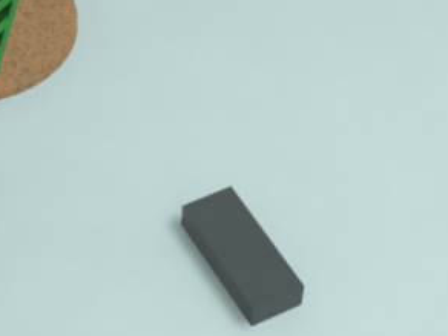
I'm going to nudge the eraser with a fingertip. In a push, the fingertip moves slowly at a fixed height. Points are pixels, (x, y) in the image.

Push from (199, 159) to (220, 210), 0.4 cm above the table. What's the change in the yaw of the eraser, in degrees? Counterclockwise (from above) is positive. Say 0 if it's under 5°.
0

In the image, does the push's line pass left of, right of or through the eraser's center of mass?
Through it

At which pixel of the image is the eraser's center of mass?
(241, 254)

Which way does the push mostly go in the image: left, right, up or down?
down
